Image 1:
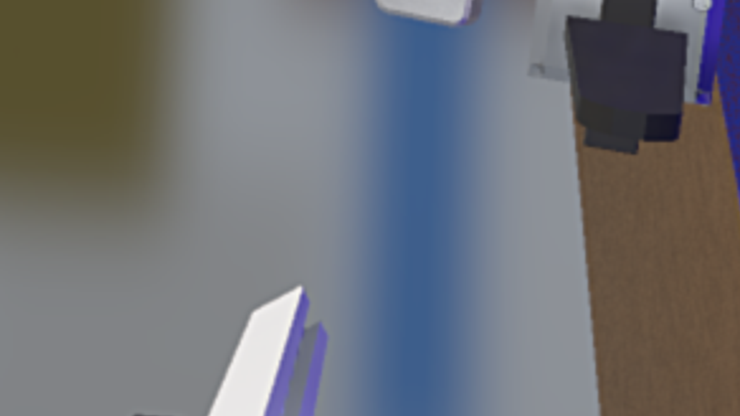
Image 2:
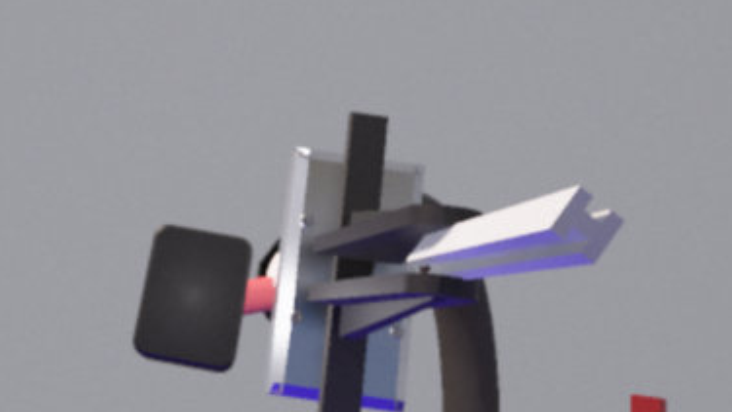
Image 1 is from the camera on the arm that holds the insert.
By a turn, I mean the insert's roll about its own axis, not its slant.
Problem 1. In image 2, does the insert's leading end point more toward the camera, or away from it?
toward
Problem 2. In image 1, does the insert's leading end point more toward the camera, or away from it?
away
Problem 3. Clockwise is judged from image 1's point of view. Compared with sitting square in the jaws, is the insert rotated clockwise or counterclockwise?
counterclockwise
